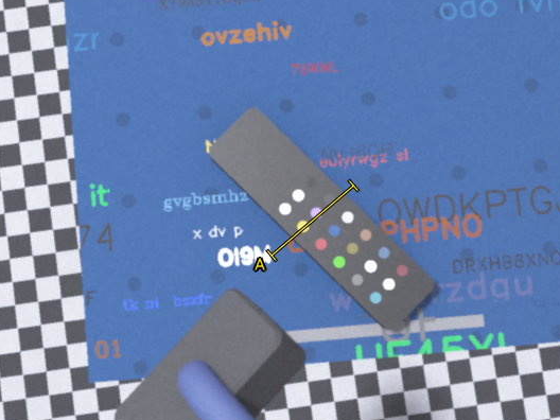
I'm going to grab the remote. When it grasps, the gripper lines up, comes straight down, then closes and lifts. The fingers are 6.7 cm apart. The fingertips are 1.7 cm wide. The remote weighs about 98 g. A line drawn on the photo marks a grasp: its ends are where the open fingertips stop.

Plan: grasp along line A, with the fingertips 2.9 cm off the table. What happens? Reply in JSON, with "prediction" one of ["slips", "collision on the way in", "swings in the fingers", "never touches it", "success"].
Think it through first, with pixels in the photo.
Open fingertips: (271, 255) and (353, 185)
Way in: clear.
Between the pads: nothing. They close 1.2 cm short of it.
Answer: {"prediction": "never touches it"}
